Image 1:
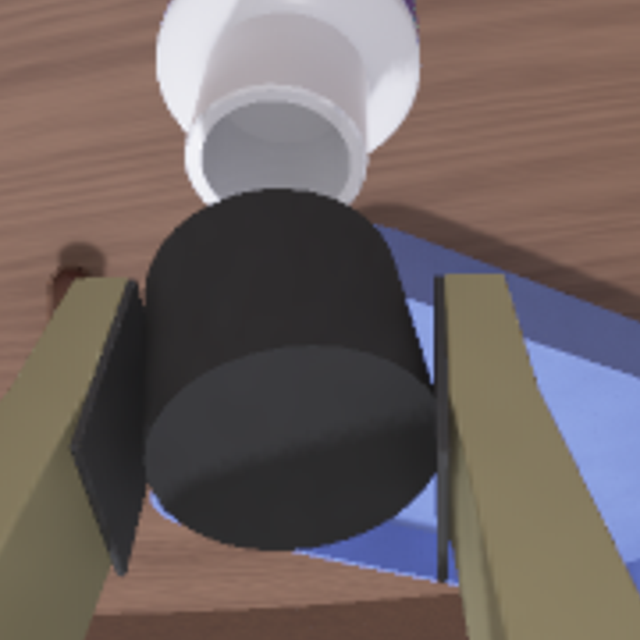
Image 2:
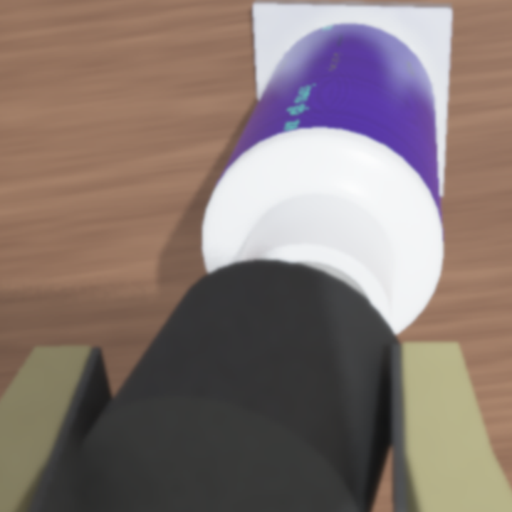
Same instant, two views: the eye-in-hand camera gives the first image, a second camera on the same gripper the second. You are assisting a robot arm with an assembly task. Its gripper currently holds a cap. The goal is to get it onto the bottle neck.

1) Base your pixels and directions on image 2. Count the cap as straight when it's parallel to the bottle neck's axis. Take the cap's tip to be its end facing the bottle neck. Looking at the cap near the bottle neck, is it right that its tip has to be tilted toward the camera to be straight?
No
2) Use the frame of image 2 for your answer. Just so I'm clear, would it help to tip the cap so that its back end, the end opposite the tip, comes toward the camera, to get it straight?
Yes
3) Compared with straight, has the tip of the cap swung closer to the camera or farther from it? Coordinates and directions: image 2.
closer
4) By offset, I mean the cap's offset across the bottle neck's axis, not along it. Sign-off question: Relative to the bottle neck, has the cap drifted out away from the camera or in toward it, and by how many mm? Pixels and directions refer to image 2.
In toward the camera, 4.5 mm
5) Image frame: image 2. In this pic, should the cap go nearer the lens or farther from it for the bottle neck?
Farther
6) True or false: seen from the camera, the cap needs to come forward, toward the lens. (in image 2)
False
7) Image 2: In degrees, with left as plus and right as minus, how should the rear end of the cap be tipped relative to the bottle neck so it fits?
-8°
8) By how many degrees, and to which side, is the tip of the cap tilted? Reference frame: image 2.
8° to the right
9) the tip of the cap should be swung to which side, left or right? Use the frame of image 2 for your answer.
left
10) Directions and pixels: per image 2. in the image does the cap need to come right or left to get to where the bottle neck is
right
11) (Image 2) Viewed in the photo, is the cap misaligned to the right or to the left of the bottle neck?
Left
